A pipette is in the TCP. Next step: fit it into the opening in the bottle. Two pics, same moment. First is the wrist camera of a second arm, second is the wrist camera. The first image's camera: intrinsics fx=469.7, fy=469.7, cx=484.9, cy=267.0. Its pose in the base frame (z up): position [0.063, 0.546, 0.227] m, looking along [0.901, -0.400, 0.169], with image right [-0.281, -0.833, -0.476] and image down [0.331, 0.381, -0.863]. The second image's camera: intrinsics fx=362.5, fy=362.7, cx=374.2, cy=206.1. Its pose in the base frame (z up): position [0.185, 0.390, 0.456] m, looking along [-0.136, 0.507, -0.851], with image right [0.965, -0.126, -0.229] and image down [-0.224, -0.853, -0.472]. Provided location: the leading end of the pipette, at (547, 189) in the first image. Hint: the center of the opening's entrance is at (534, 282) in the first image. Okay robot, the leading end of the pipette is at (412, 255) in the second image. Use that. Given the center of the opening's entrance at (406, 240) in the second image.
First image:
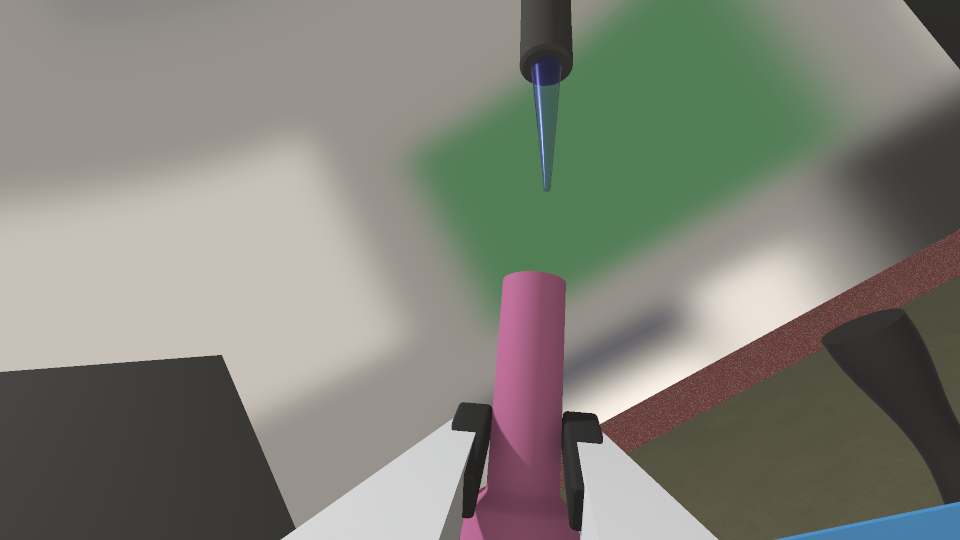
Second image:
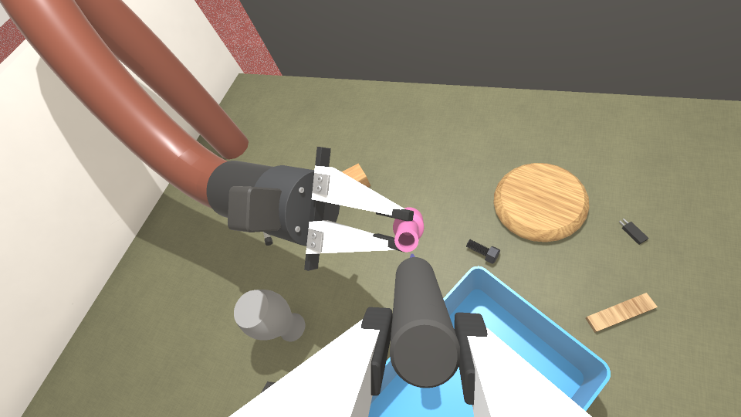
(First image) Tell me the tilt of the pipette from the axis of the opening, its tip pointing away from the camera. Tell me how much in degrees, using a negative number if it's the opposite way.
-2
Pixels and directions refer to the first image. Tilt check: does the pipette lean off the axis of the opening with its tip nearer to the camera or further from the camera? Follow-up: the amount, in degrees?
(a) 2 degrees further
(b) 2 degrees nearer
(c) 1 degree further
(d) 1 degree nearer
b
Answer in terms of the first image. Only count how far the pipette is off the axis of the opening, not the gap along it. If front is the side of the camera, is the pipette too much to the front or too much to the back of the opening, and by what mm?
Too much to the back, 4.4 mm.
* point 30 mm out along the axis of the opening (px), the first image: (539, 180)
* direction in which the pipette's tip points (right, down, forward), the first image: [-0.05, 0.91, -0.40]
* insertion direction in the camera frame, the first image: [-0.09, 0.93, -0.37]
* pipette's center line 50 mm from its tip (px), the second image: (415, 277)
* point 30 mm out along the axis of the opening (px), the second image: (405, 250)
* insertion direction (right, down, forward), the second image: [0.12, -0.10, 0.99]
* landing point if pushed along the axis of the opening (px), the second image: (412, 244)
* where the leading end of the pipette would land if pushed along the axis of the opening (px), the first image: (542, 289)
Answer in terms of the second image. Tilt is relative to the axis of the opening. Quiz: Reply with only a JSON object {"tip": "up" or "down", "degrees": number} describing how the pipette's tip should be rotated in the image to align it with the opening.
{"tip": "up", "degrees": 2}
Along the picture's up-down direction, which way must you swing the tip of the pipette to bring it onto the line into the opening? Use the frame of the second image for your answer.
Upward
